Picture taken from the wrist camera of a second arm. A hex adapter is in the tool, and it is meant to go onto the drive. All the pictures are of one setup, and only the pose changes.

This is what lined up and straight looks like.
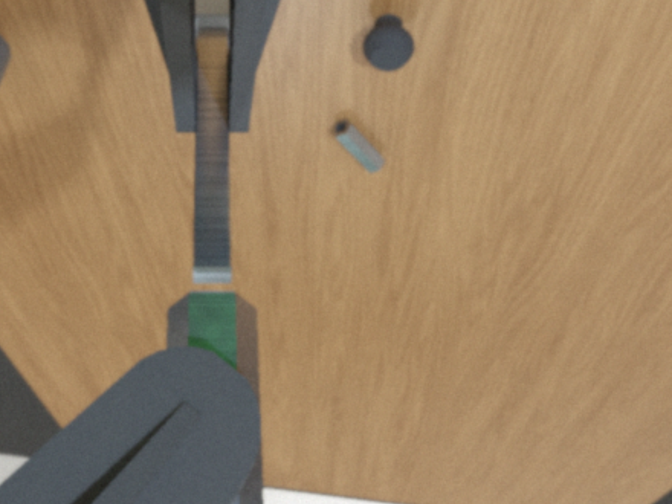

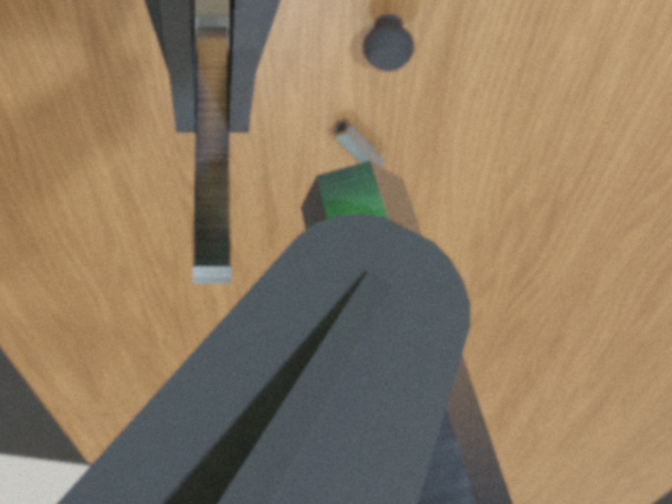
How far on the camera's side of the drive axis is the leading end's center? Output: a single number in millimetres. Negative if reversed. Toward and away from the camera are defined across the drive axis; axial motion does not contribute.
+27
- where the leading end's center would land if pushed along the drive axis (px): x=349, y=183

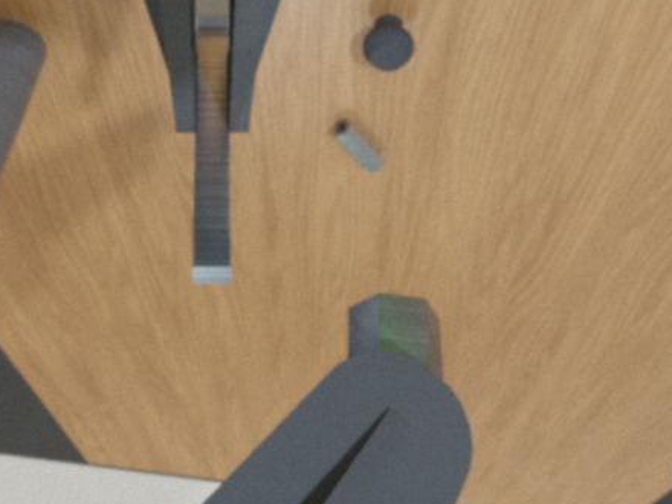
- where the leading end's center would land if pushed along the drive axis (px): x=387, y=270
